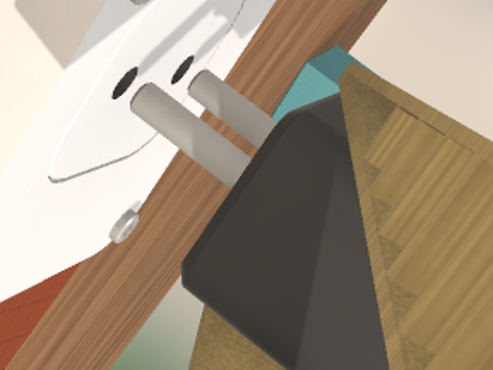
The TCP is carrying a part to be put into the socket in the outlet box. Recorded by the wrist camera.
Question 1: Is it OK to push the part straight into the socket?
Yes. It's lined up and straight, so slide it straight in.
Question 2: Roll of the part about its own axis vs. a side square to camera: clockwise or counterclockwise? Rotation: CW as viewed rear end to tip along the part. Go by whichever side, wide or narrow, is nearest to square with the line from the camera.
counterclockwise
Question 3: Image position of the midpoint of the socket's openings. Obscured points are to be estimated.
(155, 76)
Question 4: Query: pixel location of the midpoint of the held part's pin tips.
(168, 86)
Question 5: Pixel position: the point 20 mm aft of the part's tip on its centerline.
(290, 180)
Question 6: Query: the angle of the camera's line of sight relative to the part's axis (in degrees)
75
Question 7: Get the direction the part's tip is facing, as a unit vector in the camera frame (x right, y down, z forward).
[-0.78, -0.60, 0.17]
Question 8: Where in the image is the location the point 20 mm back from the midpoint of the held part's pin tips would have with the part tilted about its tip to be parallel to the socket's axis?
(290, 180)
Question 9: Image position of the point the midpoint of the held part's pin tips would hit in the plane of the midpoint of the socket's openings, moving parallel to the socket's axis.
(155, 76)
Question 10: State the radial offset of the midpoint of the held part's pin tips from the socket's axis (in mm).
0.0
